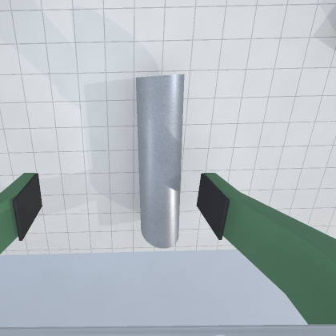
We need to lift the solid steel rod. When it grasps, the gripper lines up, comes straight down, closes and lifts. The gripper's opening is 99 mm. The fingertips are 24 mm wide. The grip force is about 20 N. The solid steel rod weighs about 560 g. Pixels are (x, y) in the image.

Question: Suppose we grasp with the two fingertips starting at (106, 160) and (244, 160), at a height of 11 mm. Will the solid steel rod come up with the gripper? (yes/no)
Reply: yes
